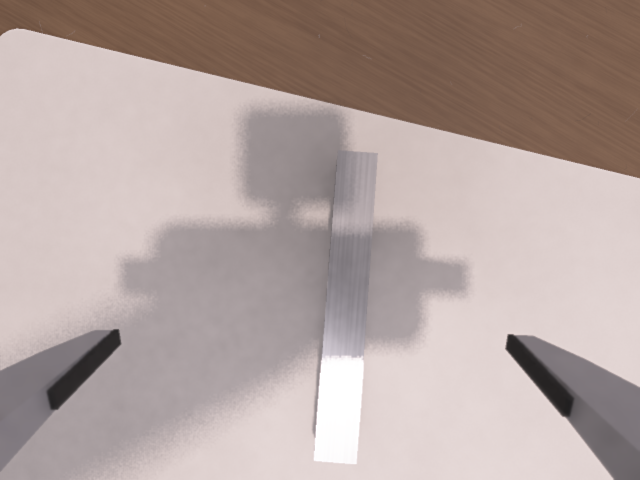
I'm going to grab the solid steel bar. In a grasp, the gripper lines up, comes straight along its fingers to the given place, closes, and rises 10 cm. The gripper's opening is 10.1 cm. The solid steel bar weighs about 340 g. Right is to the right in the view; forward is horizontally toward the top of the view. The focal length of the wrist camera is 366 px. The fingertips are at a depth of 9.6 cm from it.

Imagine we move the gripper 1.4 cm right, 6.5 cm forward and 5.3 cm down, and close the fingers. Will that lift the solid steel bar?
No.

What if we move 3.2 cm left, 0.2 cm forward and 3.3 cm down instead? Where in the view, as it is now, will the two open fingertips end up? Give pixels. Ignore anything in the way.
[84, 311] and [367, 314]
